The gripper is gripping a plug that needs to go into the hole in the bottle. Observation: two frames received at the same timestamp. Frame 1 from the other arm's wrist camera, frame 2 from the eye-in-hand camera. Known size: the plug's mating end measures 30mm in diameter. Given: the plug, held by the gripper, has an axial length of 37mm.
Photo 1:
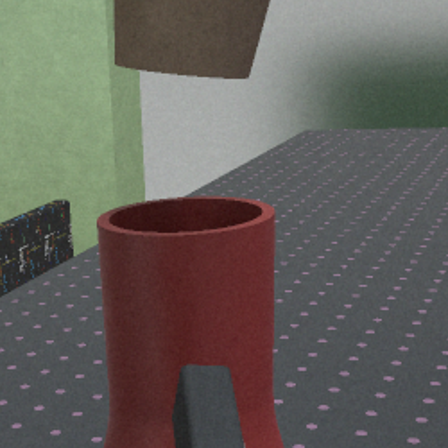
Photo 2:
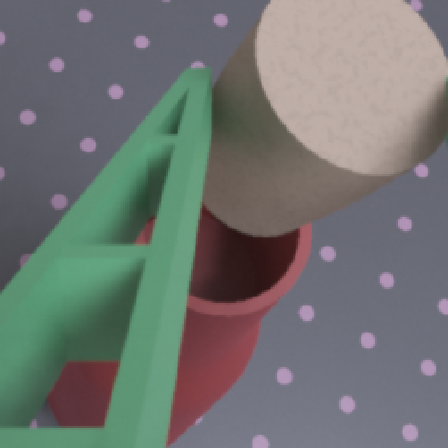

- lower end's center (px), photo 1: (181, 70)
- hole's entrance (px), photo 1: (184, 214)
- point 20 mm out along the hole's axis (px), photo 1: (181, 110)
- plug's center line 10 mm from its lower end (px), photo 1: (188, 13)
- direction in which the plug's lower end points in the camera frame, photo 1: [-0.08, 0.91, 0.41]
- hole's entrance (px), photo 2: (222, 223)
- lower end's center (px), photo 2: (256, 163)
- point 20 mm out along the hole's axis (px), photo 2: (245, 185)
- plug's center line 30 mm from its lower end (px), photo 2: (335, 90)
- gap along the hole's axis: 27 mm
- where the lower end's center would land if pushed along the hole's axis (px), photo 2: (223, 217)
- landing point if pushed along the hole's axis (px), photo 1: (185, 213)

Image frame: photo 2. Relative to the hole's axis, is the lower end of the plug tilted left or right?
left

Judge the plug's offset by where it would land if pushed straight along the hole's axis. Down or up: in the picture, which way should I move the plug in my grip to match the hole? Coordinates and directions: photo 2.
down

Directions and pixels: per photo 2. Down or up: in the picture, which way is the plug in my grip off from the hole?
up
